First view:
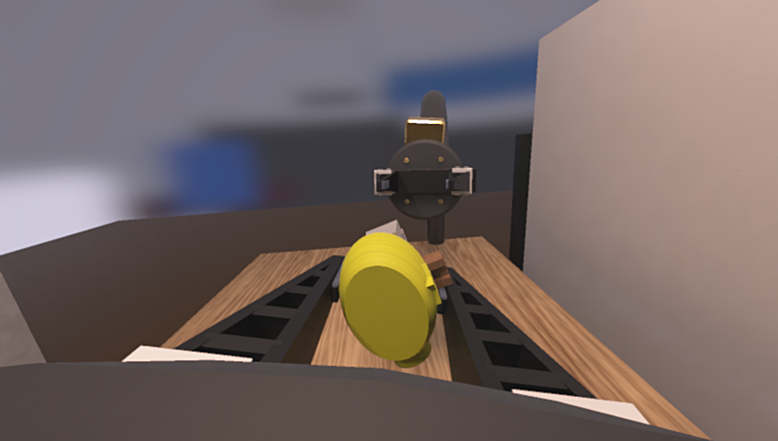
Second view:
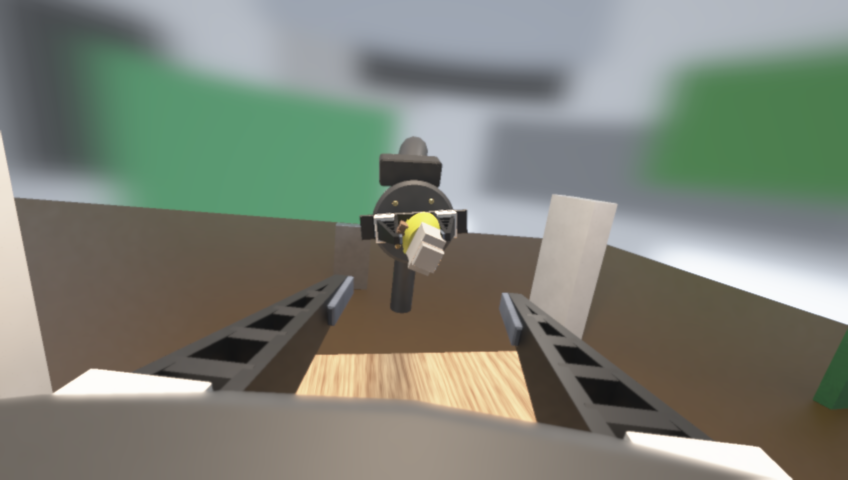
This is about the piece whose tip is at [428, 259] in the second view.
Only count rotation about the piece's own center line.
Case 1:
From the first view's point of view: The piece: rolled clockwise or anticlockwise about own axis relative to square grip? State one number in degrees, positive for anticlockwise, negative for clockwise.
28
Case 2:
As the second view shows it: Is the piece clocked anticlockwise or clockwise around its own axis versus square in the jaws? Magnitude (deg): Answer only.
clockwise, 28°
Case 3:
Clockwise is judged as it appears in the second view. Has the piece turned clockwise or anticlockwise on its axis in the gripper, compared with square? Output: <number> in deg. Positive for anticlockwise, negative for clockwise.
-28
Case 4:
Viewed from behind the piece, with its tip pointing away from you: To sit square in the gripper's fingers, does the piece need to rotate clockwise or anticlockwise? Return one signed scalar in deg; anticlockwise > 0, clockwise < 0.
-28
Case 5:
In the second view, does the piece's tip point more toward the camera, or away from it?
toward
